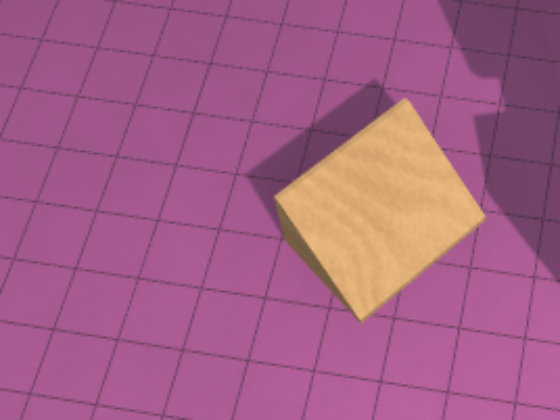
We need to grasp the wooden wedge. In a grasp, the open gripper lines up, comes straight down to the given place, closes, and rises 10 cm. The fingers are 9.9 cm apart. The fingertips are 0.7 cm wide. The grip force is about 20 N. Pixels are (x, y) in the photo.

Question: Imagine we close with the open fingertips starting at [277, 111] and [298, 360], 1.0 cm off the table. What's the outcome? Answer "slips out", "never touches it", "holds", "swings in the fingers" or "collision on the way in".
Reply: slips out
